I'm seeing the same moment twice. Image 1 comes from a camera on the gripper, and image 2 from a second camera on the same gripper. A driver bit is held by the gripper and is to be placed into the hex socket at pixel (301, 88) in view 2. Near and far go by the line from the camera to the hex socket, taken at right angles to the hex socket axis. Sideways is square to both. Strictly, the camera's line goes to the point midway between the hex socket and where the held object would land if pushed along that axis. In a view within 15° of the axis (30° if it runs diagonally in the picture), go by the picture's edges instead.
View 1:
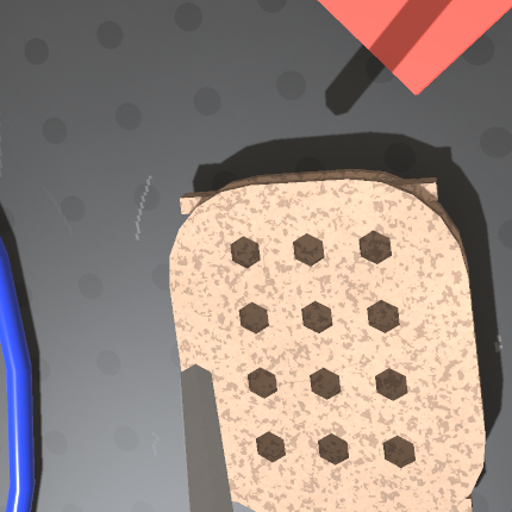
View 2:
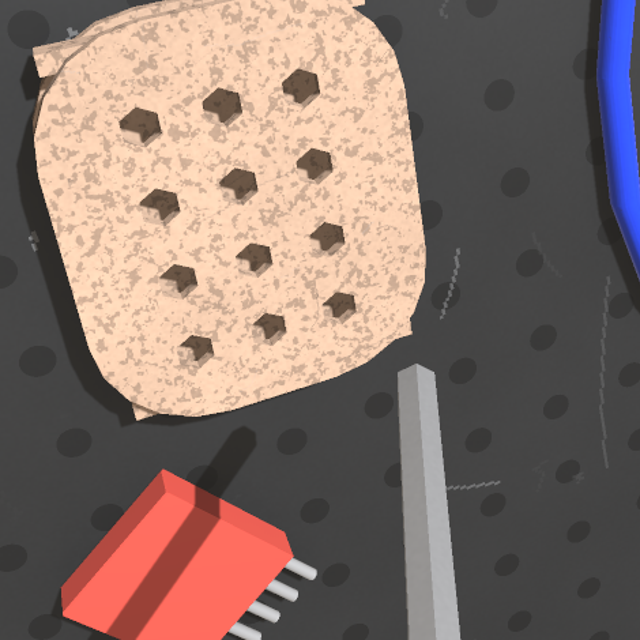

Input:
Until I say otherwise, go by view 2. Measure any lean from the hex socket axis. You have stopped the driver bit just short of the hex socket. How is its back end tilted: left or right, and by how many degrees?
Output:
Left, 19°

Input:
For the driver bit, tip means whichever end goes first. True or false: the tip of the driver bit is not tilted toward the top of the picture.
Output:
False

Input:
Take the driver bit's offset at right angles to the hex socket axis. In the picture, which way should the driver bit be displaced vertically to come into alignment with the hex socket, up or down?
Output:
Up

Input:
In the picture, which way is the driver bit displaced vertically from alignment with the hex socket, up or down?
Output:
Down

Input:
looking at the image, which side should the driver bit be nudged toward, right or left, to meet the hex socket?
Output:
left

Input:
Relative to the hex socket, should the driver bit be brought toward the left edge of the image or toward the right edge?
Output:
It should be brought toward the left edge.

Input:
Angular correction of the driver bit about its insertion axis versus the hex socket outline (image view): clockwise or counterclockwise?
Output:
counterclockwise
